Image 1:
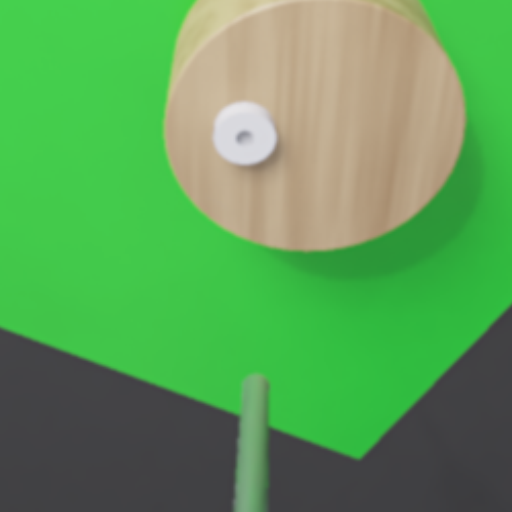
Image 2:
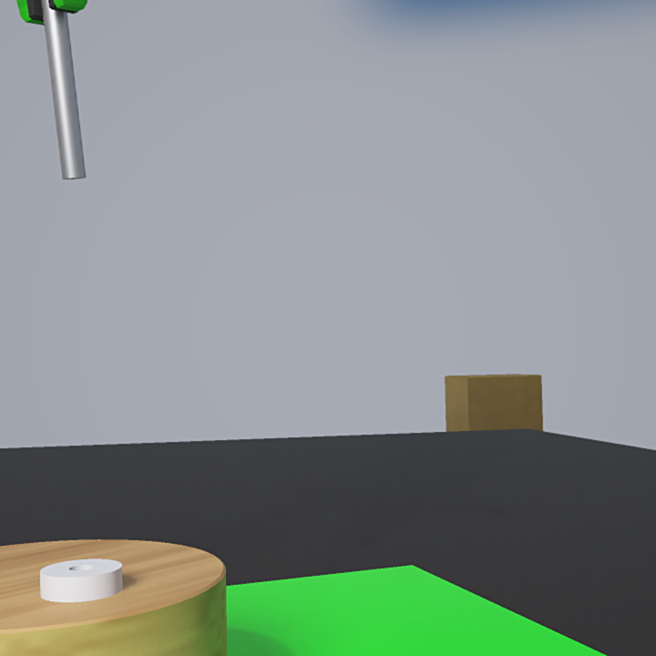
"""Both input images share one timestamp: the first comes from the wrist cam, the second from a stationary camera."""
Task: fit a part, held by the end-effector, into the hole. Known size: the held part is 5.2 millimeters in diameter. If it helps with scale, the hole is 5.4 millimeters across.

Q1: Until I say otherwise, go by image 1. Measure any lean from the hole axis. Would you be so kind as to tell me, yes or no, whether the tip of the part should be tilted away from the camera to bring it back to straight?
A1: No
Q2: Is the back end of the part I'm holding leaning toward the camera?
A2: Yes.
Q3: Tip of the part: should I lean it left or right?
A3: Left.
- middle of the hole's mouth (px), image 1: [244, 138]
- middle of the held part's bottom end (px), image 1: [256, 385]
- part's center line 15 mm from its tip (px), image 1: [253, 444]
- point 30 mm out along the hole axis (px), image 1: [245, 203]
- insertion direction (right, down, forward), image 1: [-0.01, -0.50, 0.86]
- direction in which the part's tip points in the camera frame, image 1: [0.04, -0.36, 0.93]
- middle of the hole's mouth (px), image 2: [81, 567]
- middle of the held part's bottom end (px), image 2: [74, 178]
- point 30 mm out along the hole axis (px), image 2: [80, 430]
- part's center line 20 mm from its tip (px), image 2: [63, 87]
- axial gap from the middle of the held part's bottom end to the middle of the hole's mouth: 86 mm
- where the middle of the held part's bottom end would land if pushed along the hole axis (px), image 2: [78, 566]
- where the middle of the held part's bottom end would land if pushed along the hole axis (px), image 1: [250, 138]
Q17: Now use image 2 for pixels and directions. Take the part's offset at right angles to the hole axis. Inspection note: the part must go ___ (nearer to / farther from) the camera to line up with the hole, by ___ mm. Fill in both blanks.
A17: Nearer to, 1 mm
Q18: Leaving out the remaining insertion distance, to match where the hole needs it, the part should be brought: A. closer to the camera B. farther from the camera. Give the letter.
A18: A
